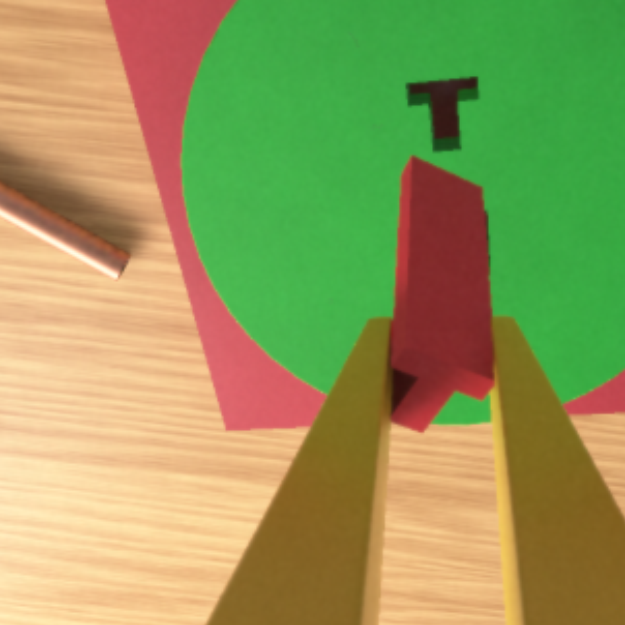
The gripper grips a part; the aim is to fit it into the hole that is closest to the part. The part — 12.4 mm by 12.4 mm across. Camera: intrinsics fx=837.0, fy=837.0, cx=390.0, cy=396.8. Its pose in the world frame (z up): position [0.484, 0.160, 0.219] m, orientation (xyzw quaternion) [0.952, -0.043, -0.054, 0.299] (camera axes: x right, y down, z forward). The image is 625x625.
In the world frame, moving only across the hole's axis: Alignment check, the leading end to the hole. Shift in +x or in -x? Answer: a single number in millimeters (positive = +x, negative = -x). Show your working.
Move right ≈ 1.2 mm, along [0.99, -0.17, 0.00]
Move away from the camera ≈ -6.2 mm, along [-0.17, -0.99, 0.00]
x: 1.2 × 0.99 + -6.2 × -0.17 = 2.2 mm
=> 2.2
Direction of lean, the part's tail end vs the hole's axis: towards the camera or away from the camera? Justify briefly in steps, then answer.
If it were straight, the part would be seen about 22° from end-on
It's seen about 32° from end-on
Its tail end leans 32 - 22 = 10° away from the camera, so its leading end points towards the camera
=> away
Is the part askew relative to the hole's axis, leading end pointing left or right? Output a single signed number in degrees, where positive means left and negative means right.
3
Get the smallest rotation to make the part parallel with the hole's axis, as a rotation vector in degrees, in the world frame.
[-11, -1, 0]
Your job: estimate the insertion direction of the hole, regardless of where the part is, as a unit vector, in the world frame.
[0.00, 0.00, -1.00]
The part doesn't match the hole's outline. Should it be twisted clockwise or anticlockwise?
anticlockwise
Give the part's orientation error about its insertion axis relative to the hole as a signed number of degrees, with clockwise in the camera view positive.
33°
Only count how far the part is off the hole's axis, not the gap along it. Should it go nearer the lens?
Yes
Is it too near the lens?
No
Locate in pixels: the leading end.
(429, 202)
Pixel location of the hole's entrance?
(444, 116)
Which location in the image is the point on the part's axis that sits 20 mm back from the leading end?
(428, 279)
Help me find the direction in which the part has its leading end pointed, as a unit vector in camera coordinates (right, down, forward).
[0.04, -0.71, 0.70]
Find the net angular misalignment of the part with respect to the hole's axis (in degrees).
11
